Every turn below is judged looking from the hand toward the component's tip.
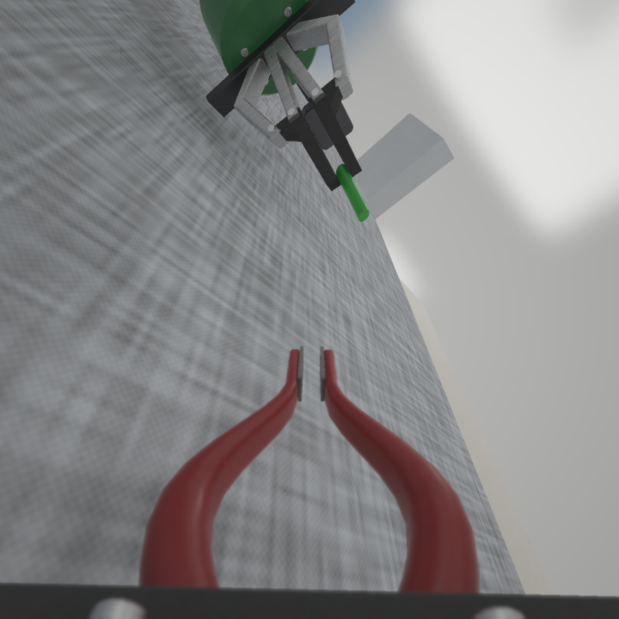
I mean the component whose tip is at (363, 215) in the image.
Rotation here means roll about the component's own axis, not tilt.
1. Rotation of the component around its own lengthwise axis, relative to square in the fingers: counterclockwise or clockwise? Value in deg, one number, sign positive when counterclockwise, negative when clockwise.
+30
